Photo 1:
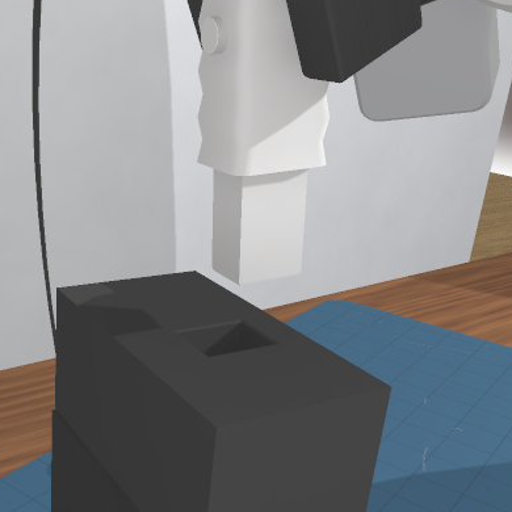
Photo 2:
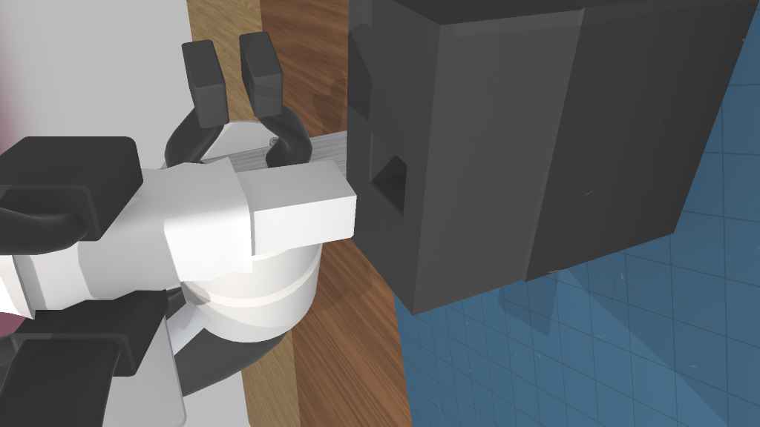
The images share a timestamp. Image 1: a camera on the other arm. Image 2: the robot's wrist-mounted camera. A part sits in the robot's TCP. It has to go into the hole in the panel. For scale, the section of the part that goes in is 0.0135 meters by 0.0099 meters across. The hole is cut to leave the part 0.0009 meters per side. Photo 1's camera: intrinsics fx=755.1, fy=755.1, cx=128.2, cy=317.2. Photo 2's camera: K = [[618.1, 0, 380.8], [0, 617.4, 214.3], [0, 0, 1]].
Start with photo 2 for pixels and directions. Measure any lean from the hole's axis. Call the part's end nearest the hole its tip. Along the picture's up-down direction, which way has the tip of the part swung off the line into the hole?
Downward
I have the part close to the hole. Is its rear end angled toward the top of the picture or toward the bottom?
Top
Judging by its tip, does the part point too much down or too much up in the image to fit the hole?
down
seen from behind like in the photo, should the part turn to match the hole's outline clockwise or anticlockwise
anticlockwise
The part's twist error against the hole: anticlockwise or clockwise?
The twist error is clockwise.
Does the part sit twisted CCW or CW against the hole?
It sits twisted 3° CW.
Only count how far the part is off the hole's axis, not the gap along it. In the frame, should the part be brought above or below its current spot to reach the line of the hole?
Above
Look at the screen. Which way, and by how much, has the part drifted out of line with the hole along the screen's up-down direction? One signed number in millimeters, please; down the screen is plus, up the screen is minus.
+2.8 mm
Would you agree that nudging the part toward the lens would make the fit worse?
Yes
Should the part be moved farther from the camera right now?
Yes
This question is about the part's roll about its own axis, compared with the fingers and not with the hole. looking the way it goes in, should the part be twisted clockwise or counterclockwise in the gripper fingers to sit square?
counterclockwise
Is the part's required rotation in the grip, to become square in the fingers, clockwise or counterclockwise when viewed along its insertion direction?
Counterclockwise
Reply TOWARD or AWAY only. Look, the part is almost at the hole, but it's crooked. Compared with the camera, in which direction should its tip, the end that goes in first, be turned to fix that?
AWAY
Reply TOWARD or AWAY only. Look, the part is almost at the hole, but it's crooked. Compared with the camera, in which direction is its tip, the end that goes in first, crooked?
TOWARD
